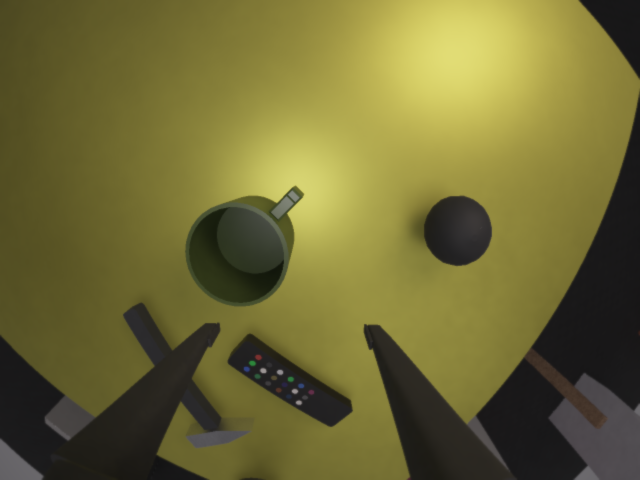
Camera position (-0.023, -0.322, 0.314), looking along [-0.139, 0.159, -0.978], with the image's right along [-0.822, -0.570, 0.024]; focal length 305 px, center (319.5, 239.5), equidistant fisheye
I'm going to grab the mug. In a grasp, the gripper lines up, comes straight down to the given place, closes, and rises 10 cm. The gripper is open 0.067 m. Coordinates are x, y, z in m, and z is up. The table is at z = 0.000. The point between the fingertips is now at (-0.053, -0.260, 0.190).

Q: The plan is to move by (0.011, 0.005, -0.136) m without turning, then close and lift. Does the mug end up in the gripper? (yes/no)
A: yes

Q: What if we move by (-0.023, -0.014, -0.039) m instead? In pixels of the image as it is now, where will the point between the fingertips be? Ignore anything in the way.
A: (340, 298)

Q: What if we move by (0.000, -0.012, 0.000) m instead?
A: (305, 309)
